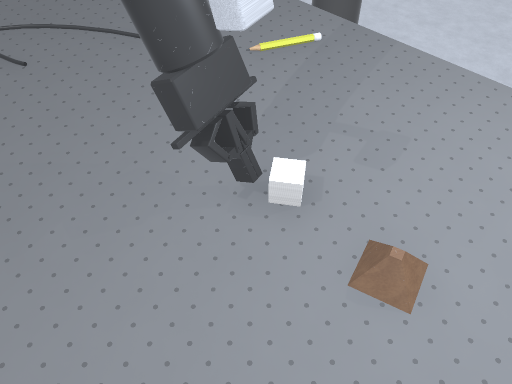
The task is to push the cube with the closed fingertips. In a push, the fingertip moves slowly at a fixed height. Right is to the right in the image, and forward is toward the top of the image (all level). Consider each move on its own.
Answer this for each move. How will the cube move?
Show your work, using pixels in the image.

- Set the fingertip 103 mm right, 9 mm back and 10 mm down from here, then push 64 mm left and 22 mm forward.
Center of mass: (287, 181)
Path: (352, 190) to (287, 174)
Looking along the push, its line passes 16 mm right of the center of mass.
Pushing on the right turns it counterclockwise.
Answer: It slides, and turns counterclockwise by about 70° (seen from above).

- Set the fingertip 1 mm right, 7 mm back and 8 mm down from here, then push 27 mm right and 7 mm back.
Center of mass: (287, 181)
Path: (250, 188) to (278, 193)
Looking along the push, its line passes 13 mm right of the center of mass.
Pushing on the right turns it counterclockwise.
Answer: It slides, and turns counterclockwise by about 40° (seen from above).

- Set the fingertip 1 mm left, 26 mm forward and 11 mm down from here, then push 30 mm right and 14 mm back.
Center of mass: (287, 181)
Path: (249, 166) to (278, 175)
Looking along the push, its line passes 11 mm left of the center of mass.
Pushing on the left turns it clockwise.
Answer: It slides, and turns clockwise by about 25° (seen from above).
